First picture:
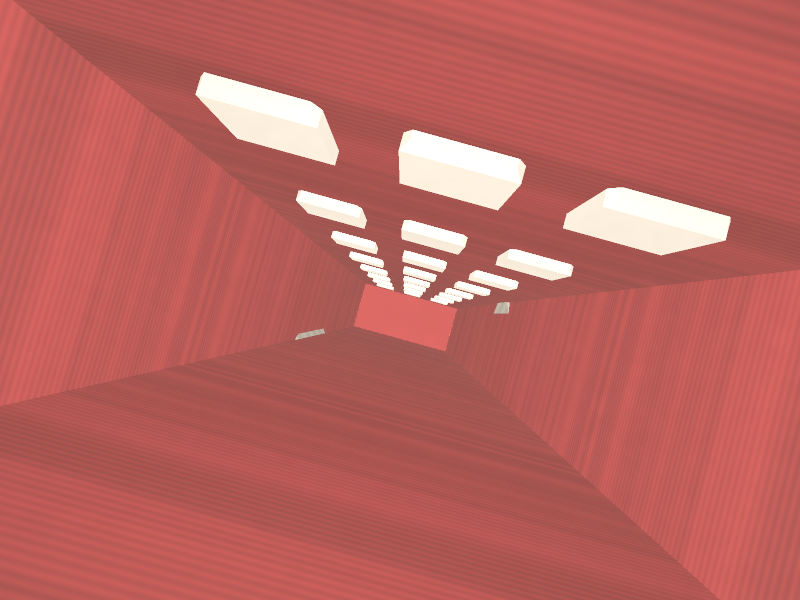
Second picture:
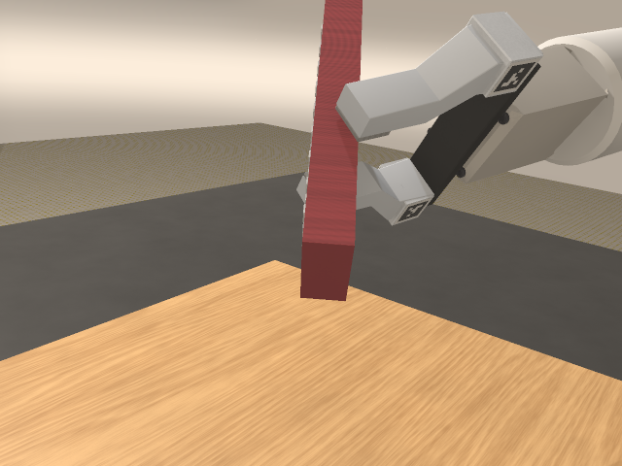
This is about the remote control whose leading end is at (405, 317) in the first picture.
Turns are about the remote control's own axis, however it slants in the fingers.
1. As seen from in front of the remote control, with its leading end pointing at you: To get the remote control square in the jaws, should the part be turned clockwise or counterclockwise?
clockwise
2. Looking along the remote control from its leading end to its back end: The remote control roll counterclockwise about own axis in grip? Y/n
yes
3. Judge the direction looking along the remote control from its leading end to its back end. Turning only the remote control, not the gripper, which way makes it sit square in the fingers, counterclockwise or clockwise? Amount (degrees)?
15° clockwise
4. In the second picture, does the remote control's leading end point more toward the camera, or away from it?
toward
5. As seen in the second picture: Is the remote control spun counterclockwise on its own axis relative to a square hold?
yes
